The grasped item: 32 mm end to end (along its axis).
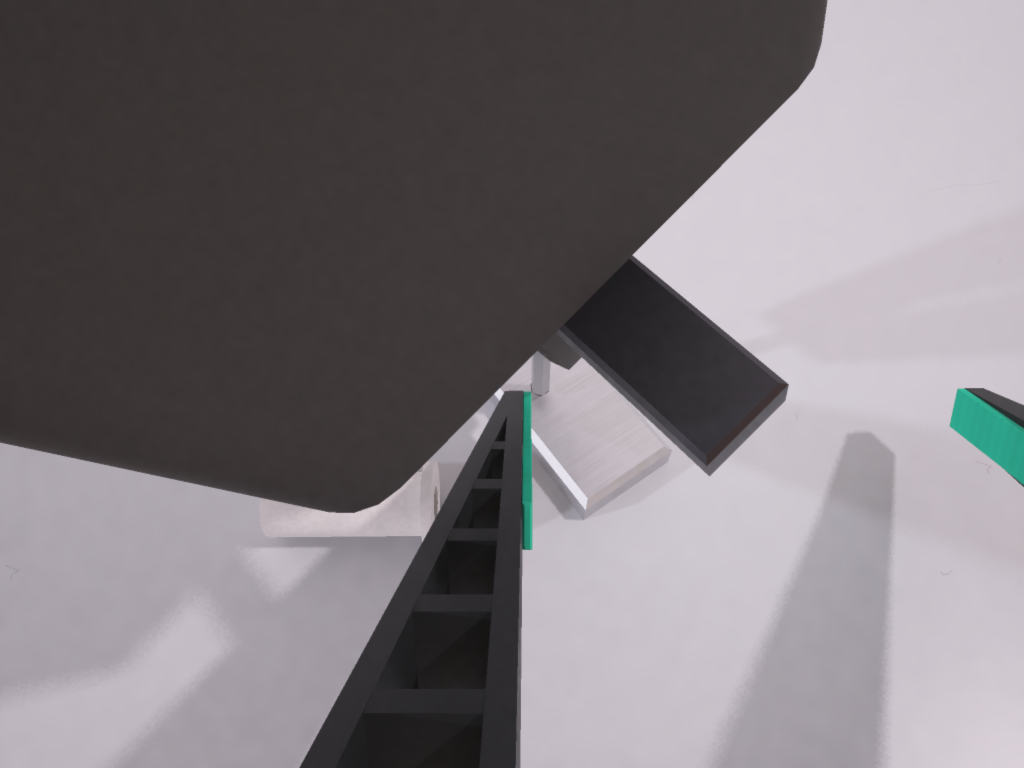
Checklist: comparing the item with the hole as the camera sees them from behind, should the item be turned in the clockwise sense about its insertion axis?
Yes
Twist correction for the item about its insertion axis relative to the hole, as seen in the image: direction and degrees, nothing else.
clockwise 5.7°
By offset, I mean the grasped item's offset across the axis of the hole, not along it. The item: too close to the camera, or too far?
Too close
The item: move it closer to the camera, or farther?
Farther
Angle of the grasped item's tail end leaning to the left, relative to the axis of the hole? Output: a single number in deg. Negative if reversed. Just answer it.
0.6
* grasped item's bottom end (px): [540, 387]
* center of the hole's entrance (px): [539, 387]
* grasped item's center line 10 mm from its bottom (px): [540, 363]
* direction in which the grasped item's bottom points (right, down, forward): [0.02, 0.49, 0.87]
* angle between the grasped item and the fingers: 20.0°
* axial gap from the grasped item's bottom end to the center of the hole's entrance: 2.3 mm
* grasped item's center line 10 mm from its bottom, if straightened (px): [541, 362]
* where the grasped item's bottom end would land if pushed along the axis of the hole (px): [540, 393]
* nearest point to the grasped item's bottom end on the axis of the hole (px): [540, 382]
